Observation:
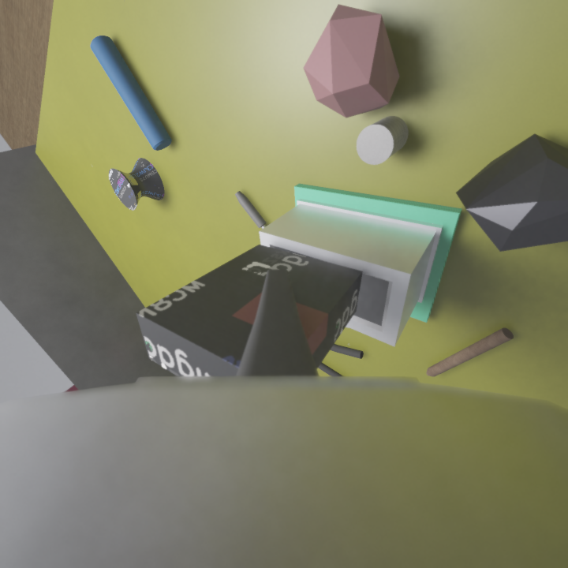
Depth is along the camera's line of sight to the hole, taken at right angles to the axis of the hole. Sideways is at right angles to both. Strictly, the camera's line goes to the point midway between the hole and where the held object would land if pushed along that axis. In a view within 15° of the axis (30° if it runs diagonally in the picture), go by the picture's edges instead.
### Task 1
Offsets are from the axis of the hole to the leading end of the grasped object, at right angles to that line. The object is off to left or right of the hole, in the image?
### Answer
Left
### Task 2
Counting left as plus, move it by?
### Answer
-11 mm
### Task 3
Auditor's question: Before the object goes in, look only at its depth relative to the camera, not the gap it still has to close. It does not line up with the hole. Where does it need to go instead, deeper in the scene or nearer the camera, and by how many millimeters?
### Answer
Deeper in the scene, 2 mm
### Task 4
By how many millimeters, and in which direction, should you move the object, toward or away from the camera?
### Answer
2 mm away from the camera
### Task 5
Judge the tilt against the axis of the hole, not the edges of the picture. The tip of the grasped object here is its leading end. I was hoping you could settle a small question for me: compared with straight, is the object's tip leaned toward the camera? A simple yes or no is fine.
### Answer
No
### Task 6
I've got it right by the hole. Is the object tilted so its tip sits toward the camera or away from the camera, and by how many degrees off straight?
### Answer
Tip away from the camera, 10°
